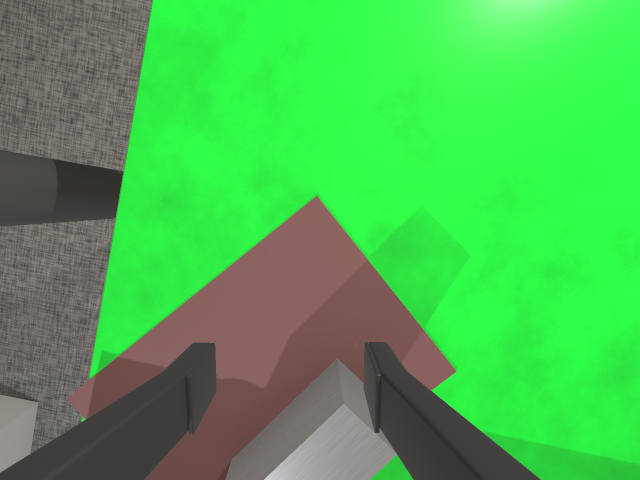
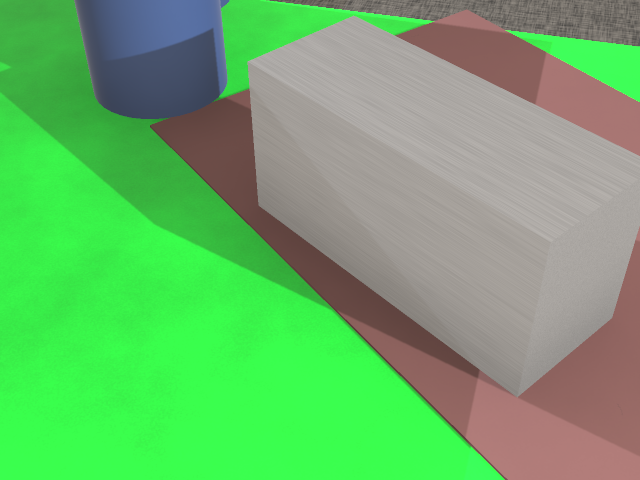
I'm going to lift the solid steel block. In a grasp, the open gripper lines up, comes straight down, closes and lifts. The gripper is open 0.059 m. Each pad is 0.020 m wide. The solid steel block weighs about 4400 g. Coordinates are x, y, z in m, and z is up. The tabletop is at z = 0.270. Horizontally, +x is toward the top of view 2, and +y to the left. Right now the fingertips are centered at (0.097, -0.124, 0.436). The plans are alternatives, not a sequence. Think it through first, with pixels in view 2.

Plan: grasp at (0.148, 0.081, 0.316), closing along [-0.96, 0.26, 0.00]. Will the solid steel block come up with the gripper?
Open fingertips: (254, 146) and (297, 69)
Their height above the table: 0.046 m
Way in: clear.
The fingers overlap it by 0.024 m from their tips.
They meet a corner or a slope.
That's too steep for friction to hold.
Answer: No.

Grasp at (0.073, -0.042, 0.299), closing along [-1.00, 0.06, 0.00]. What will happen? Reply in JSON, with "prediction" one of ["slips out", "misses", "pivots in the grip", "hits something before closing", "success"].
Open fingertips: (637, 319) and (604, 206)
Their height above the table: 0.029 m
Way in: clear.
The fingers overlap it by 0.042 m from their tips.
They meet a corner or a slope.
That's too steep for friction to hold.
Answer: {"prediction": "slips out"}
